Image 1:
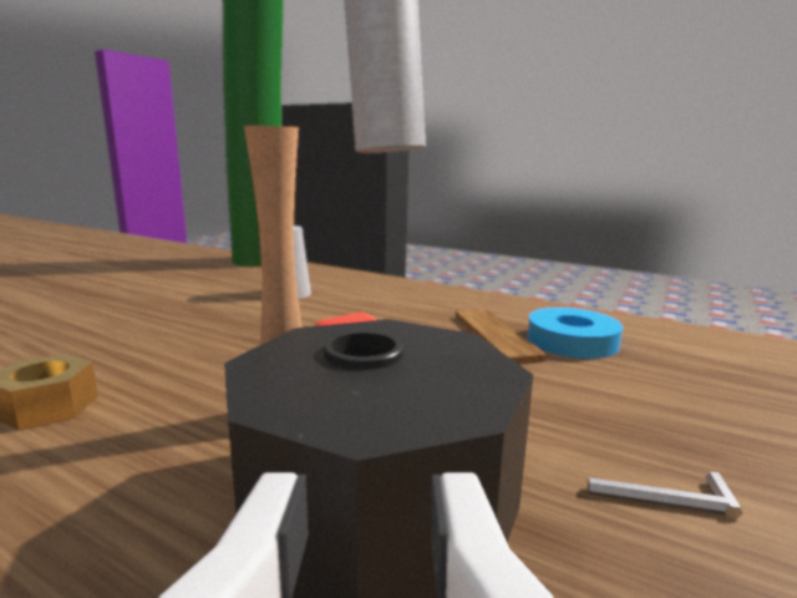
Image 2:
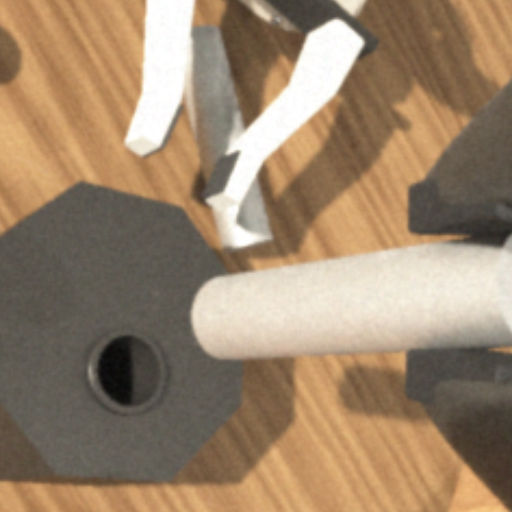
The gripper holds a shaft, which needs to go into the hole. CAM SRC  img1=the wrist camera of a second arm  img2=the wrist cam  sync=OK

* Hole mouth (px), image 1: [363, 344]
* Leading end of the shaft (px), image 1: [390, 148]
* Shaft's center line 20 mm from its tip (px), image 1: [385, 71]
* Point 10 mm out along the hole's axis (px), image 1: [363, 313]
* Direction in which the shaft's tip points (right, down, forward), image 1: [0.07, 0.98, 0.21]
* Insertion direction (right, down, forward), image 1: [-0.02, 0.96, 0.28]
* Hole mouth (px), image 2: [129, 370]
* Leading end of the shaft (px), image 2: [226, 318]
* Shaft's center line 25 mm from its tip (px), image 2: [297, 310]
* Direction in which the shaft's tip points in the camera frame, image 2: [-0.63, 0.09, 0.77]
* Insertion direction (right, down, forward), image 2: [-0.59, 0.20, 0.78]
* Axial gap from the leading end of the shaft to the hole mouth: 58.7 mm
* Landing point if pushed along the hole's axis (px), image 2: [109, 354]
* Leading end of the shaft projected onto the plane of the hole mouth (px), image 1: [388, 346]
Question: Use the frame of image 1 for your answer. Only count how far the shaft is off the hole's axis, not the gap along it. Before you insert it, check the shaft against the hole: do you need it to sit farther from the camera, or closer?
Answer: Farther
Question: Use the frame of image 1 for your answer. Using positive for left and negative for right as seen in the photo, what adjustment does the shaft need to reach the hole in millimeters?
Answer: +7.6 mm
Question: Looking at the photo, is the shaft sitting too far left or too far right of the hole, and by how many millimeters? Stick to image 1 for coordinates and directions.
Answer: Too far right, 7.6 mm
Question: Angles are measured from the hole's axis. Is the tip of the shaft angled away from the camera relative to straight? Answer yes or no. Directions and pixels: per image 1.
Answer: no
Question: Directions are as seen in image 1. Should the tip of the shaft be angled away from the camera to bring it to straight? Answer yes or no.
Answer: yes
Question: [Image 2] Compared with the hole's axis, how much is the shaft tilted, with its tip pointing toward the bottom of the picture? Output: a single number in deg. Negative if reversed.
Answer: -7
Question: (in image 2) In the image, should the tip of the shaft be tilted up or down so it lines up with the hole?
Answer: down
